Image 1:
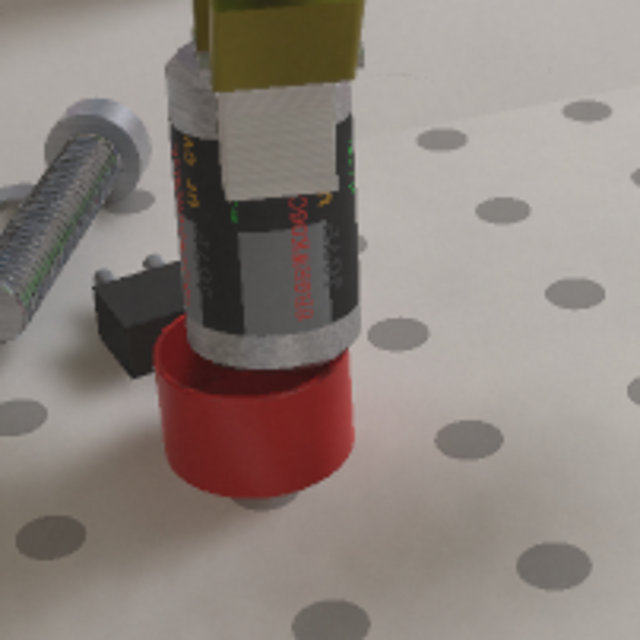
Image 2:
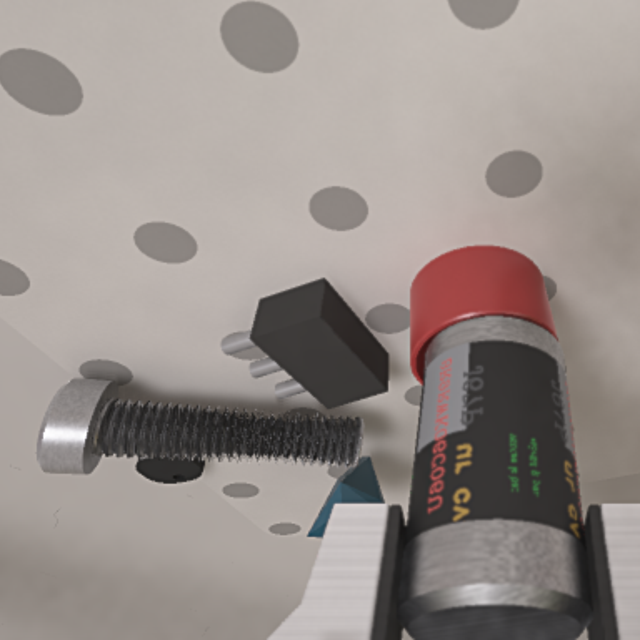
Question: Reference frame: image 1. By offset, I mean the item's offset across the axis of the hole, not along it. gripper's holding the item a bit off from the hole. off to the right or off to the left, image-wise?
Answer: to the right
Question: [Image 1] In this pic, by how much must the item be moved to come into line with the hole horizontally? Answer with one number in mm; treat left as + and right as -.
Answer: +5 mm
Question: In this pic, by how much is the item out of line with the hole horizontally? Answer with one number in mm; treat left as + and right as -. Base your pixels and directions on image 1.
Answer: -5 mm
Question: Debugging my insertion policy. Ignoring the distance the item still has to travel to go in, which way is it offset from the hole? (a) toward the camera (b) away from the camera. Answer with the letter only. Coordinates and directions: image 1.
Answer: a
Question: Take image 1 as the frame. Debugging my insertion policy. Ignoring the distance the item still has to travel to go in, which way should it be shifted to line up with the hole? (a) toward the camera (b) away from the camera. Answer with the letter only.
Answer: b
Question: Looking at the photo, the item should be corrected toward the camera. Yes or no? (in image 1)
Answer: No
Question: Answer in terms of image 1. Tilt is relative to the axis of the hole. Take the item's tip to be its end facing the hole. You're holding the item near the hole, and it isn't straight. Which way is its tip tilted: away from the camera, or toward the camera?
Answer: toward
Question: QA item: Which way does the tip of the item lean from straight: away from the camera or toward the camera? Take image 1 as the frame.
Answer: The tip leans 6.7° toward the camera.
